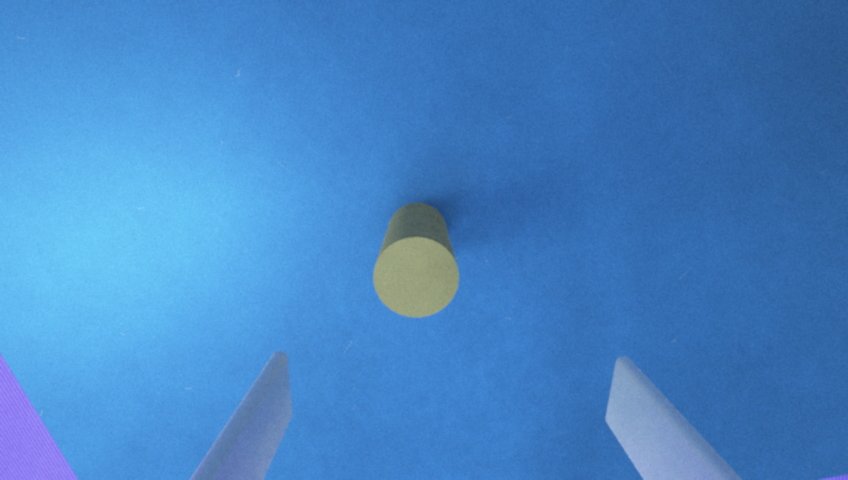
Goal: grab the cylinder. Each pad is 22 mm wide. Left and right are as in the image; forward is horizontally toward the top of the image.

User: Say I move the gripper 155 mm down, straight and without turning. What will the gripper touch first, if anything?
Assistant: The table

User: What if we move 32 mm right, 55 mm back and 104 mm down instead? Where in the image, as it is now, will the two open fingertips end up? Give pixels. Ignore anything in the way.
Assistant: (414, 350) and (564, 352)

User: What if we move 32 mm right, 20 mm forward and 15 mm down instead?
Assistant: (408, 292) and (699, 297)

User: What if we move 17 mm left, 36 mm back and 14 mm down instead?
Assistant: (264, 451) and (524, 453)

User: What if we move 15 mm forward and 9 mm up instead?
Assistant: (271, 354) and (636, 359)
